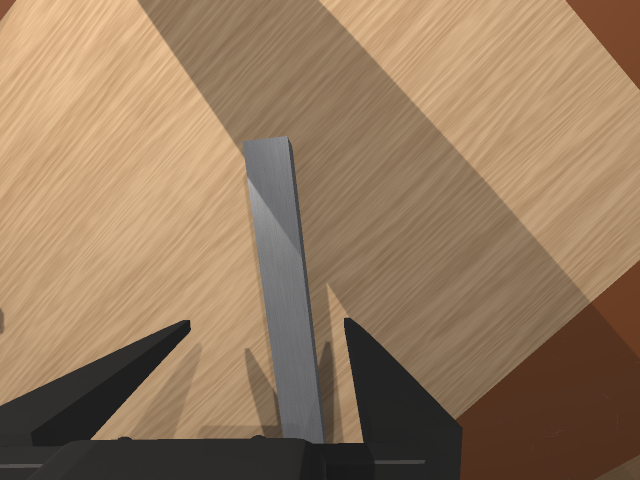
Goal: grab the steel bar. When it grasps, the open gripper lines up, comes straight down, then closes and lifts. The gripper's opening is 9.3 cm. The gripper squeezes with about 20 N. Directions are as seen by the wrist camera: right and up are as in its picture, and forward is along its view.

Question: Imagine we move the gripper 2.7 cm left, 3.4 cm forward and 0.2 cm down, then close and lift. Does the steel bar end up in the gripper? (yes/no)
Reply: no
